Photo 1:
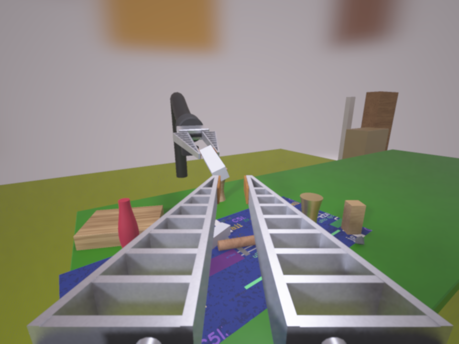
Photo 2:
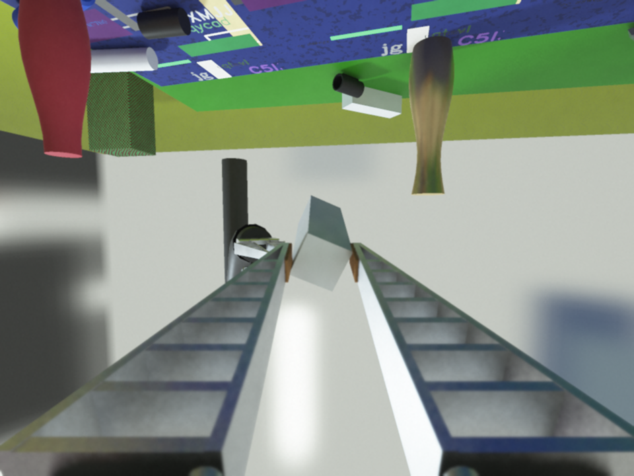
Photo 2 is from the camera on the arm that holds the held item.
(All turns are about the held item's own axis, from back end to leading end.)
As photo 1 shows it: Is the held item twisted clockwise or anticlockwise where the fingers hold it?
anticlockwise

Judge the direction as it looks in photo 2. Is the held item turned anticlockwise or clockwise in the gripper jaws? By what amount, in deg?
24° clockwise

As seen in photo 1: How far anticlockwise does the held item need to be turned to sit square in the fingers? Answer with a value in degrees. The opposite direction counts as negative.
-24

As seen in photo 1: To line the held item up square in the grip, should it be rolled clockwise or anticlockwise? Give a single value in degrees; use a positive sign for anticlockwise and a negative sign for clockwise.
-24
